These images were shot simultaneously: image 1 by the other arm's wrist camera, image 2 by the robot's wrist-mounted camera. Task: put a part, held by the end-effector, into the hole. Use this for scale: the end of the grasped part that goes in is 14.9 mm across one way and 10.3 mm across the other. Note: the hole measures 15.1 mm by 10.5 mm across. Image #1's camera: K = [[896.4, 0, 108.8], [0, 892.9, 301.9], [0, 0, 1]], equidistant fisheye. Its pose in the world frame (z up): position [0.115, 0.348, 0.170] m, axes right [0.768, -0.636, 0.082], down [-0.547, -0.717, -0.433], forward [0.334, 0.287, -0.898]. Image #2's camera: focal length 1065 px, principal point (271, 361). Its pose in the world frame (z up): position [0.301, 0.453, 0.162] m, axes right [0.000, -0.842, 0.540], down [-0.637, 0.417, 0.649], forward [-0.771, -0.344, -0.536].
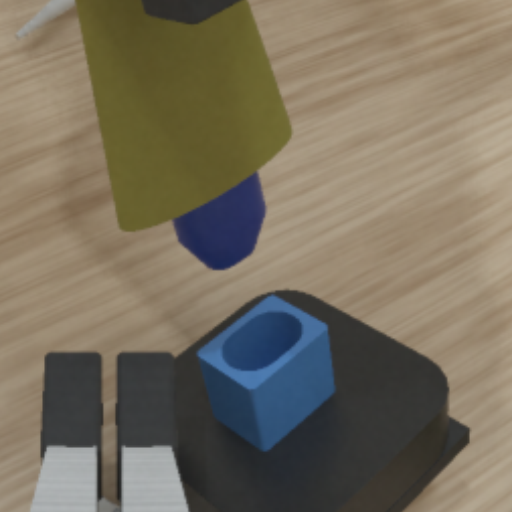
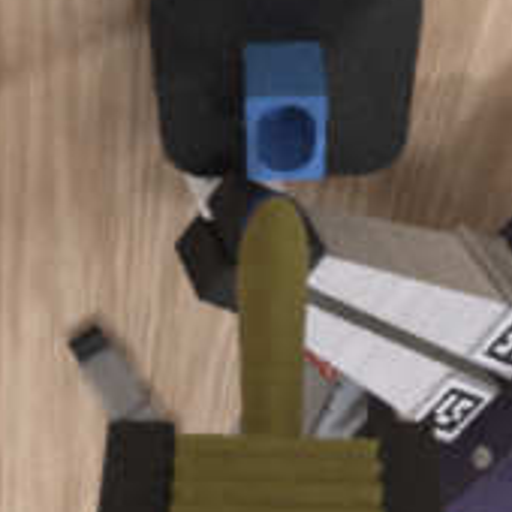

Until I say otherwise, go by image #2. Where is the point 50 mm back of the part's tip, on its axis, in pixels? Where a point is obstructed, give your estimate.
(272, 459)
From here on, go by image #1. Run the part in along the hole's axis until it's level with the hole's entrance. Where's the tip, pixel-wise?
(247, 334)
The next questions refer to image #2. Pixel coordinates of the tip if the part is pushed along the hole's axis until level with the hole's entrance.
(268, 142)
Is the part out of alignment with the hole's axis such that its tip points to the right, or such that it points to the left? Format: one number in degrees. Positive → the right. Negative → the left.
2
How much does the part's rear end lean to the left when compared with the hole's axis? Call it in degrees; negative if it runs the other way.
2
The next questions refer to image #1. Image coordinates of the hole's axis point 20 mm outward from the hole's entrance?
(243, 246)
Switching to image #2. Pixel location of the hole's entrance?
(286, 139)
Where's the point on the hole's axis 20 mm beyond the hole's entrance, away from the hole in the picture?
(291, 217)
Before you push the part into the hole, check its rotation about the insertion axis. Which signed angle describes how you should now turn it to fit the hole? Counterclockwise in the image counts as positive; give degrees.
+3°
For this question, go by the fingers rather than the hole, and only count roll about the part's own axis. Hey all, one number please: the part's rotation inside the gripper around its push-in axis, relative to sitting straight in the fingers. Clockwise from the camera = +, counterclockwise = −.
3°
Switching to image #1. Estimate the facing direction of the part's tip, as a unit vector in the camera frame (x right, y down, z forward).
[0.28, 0.75, 0.60]
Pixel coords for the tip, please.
(229, 253)
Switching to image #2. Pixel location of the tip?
(272, 210)
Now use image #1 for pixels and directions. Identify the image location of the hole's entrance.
(262, 340)
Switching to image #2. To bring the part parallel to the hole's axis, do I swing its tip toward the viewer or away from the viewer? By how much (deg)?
0°
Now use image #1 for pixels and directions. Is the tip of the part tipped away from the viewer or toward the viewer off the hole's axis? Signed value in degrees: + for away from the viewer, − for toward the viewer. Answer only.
-1
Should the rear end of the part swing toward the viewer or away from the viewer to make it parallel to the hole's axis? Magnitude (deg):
toward, 1°
